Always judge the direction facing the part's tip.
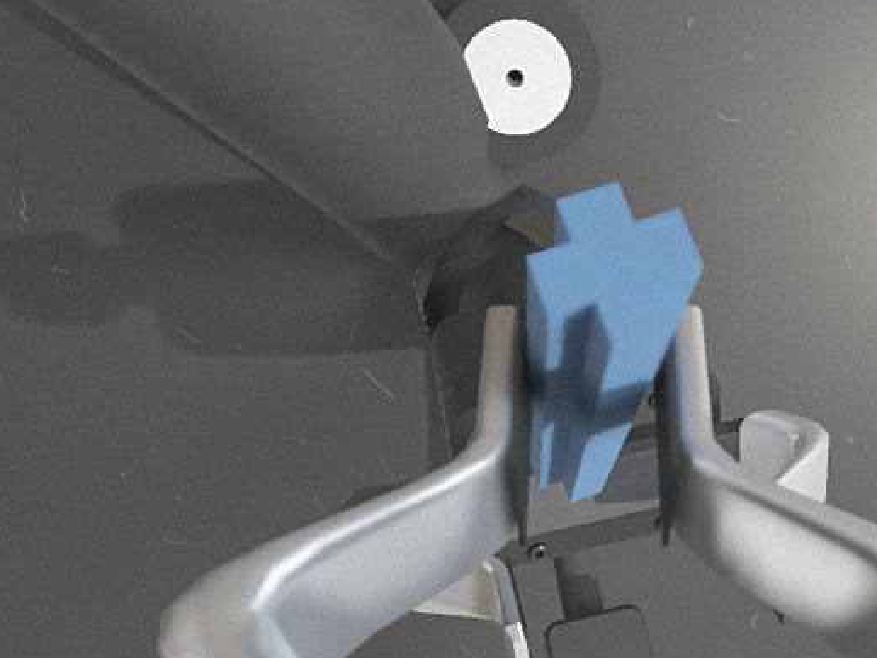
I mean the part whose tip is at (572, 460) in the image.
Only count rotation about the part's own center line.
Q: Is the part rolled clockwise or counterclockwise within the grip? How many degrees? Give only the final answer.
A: 20° clockwise
